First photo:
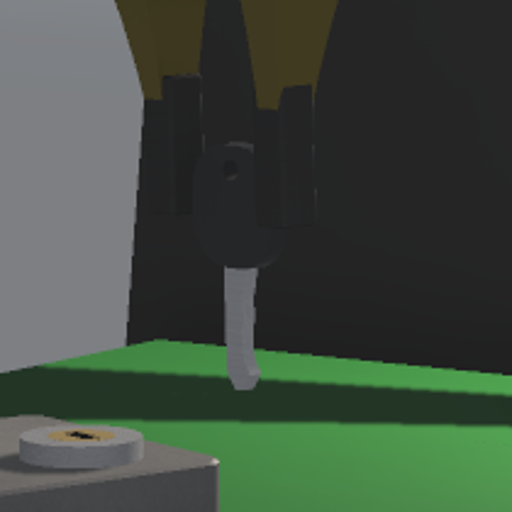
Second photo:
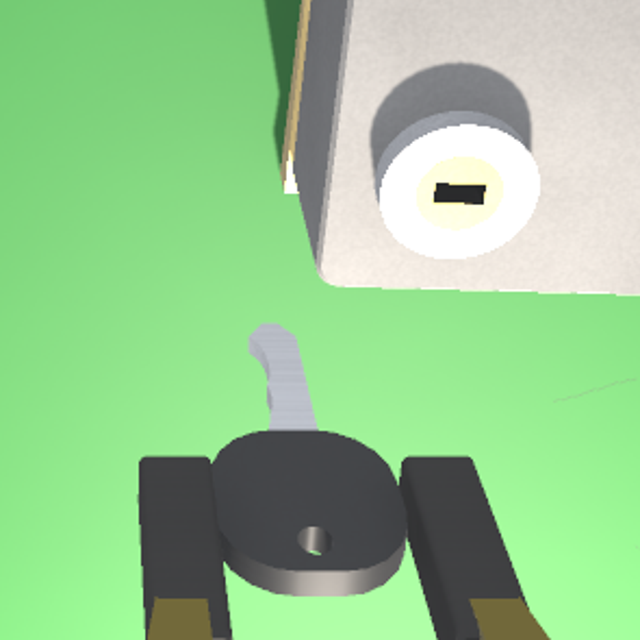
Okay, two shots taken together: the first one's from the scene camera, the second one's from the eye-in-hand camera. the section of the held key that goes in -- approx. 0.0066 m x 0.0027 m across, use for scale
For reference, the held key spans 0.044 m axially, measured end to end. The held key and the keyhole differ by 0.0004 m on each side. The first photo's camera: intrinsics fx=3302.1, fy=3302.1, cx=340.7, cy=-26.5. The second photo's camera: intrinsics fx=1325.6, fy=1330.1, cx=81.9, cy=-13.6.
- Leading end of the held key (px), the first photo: (244, 389)
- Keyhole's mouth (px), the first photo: (81, 435)
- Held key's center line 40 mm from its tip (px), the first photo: (238, 168)
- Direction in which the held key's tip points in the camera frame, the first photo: [0.03, 1.00, 0.05]
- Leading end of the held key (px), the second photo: (268, 330)
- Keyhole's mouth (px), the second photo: (459, 193)
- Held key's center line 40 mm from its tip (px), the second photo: (314, 552)
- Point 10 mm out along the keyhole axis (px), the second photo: (477, 235)
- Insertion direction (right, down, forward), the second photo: [0.01, -0.42, 0.91]
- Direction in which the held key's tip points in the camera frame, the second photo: [0.00, -0.39, 0.92]
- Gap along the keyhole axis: 10.5 mm
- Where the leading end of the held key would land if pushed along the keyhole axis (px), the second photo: (260, 284)
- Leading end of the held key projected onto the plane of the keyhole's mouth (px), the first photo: (244, 446)
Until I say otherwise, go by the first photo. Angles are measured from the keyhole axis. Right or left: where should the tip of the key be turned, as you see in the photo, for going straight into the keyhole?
left
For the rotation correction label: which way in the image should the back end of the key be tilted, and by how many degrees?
Right, 2°
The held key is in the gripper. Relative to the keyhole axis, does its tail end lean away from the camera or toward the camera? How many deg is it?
Toward, 1 degree
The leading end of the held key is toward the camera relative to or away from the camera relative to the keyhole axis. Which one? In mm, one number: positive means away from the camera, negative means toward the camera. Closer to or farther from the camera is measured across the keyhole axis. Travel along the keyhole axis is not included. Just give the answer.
-11.4
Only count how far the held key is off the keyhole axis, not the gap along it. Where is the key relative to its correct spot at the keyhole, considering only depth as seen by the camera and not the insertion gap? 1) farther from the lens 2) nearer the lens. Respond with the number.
2
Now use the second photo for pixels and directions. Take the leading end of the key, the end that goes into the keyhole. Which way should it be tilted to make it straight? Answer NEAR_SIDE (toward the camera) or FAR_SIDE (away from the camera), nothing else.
NEAR_SIDE
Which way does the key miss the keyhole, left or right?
left
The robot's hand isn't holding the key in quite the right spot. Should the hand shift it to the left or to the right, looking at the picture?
It should shift it to the right.
